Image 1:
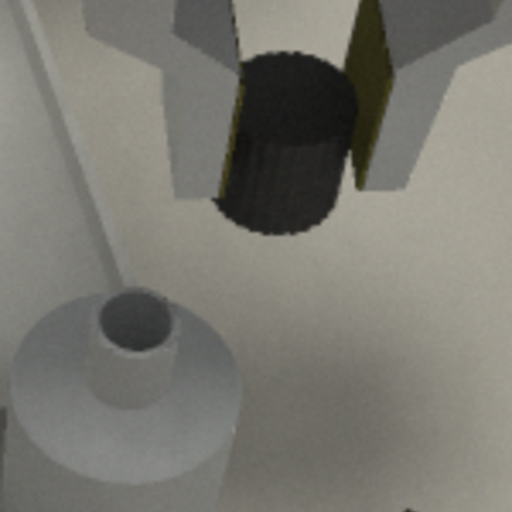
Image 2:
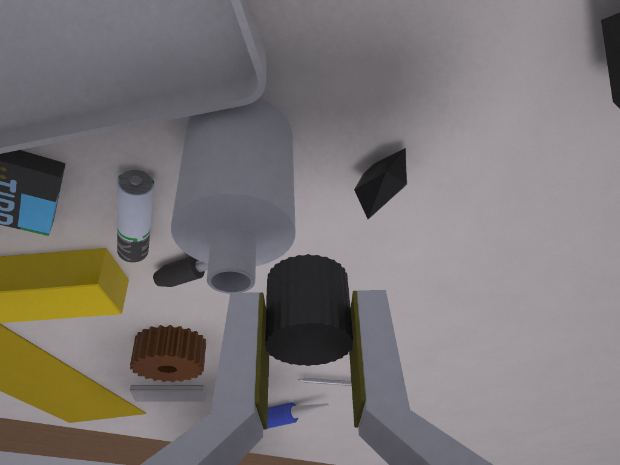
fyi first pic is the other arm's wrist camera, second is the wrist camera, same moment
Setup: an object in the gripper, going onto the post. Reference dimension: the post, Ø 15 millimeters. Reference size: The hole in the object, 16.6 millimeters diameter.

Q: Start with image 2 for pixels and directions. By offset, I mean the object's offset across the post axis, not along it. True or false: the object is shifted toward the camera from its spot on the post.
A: True

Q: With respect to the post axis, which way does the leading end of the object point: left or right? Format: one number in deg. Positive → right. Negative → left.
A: +1

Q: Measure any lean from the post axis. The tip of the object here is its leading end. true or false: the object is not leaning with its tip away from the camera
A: false

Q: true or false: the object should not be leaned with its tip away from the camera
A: true
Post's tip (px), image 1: [136, 321]
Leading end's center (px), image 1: [272, 188]
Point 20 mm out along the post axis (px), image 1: [148, 243]
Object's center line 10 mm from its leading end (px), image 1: [281, 143]
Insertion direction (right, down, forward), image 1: [-0.01, 0.46, 0.89]
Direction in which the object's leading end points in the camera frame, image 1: [0.00, 0.52, 0.85]
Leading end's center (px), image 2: [307, 279]
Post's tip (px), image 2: [231, 282]
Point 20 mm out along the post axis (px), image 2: [227, 342]
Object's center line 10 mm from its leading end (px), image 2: [308, 311]
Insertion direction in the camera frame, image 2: [-0.04, -0.80, 0.60]
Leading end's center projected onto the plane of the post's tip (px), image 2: [305, 245]
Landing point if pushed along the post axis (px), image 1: [262, 231]

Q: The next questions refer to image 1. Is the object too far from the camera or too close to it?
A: Too far from the camera, by 23.7 mm.

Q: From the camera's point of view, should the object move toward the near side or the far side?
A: Toward the near side.
